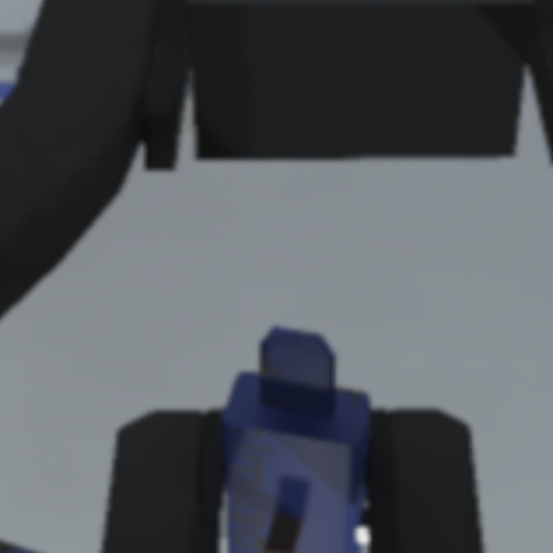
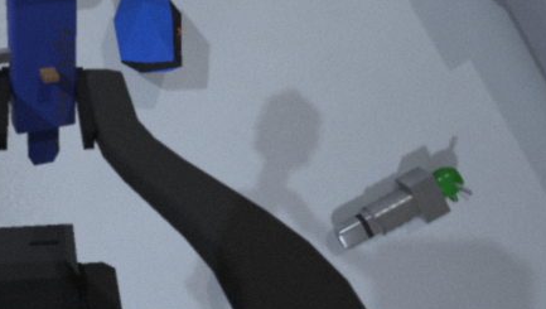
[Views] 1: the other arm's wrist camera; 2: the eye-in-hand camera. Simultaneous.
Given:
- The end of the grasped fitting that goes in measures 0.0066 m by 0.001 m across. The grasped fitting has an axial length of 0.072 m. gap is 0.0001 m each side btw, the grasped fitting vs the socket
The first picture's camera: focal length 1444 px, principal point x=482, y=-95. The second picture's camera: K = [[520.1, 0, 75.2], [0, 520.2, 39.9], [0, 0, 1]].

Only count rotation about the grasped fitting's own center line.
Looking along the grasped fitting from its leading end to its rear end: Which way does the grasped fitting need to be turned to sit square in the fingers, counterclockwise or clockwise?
counterclockwise

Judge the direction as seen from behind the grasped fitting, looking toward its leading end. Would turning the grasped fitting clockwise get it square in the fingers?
yes
